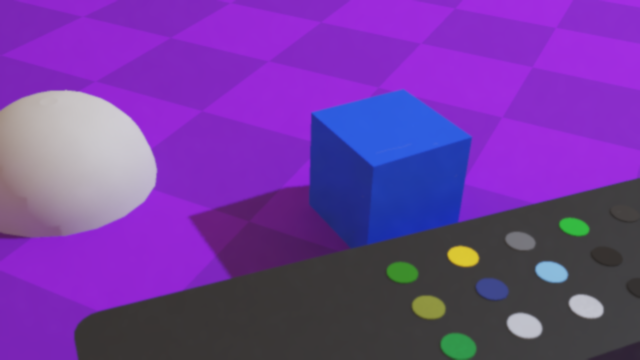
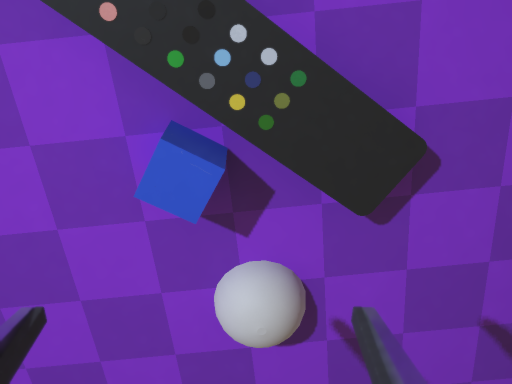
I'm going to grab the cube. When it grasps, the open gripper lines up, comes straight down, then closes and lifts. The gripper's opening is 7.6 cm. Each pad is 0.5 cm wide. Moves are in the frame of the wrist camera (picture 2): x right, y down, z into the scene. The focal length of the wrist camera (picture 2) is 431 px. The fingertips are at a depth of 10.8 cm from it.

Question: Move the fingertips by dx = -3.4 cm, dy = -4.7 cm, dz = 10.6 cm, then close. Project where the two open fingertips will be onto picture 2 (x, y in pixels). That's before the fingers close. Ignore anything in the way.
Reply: (82, 158) and (236, 160)

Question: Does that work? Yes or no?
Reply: Yes

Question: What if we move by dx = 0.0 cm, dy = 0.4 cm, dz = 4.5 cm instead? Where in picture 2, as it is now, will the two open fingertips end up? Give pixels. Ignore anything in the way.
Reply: (108, 288) and (323, 289)

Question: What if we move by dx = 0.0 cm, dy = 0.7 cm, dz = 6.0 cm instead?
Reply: (122, 288) and (317, 288)

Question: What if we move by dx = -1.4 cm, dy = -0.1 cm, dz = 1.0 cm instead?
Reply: (10, 298) and (291, 298)

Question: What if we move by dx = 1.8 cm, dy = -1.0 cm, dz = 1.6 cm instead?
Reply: (138, 262) and (401, 262)
